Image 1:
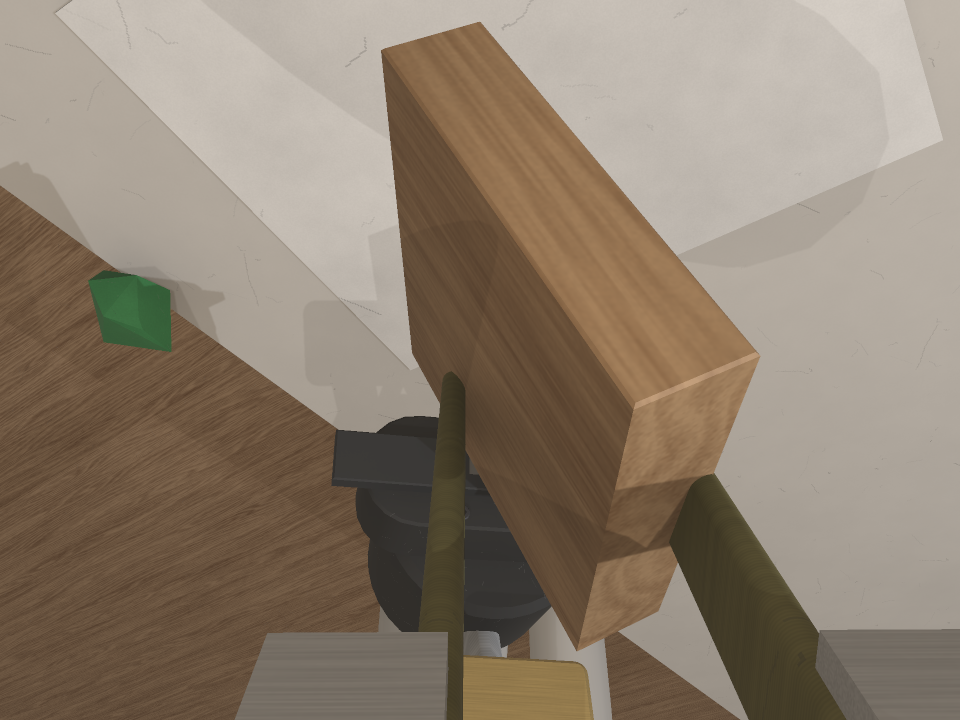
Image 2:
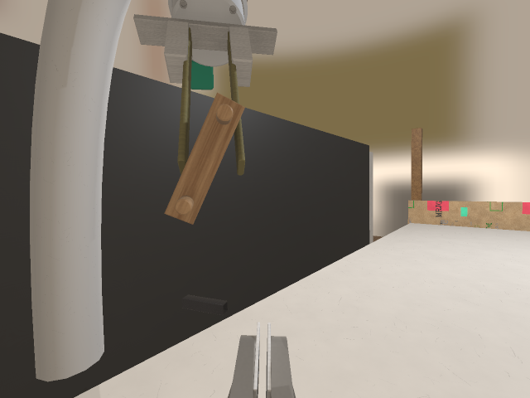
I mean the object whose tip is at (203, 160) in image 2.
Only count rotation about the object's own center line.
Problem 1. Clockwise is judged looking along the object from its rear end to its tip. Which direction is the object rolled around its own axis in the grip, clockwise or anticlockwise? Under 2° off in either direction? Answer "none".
anticlockwise
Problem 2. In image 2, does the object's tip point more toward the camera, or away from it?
toward
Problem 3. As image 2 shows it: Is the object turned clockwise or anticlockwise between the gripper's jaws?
clockwise
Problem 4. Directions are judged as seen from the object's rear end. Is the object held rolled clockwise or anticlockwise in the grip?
anticlockwise
